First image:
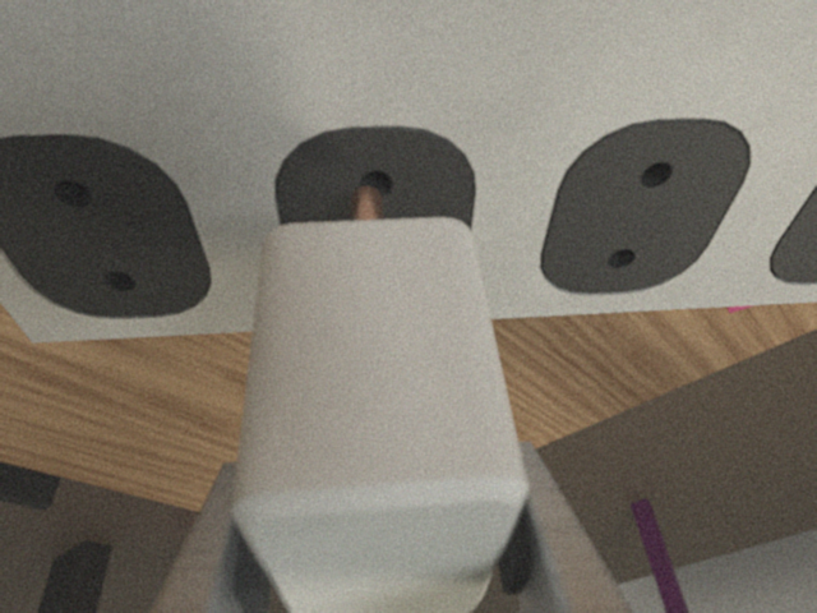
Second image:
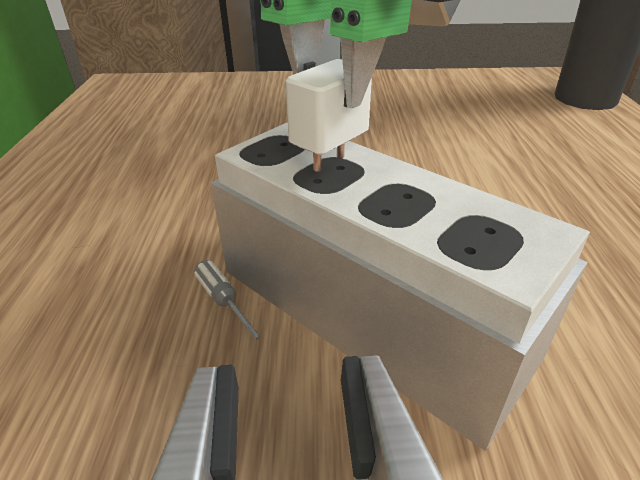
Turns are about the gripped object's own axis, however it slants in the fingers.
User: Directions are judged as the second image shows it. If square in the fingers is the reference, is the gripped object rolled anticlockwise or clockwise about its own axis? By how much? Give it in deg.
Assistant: 0°
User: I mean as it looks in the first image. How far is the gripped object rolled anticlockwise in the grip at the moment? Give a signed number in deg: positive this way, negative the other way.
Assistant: 0
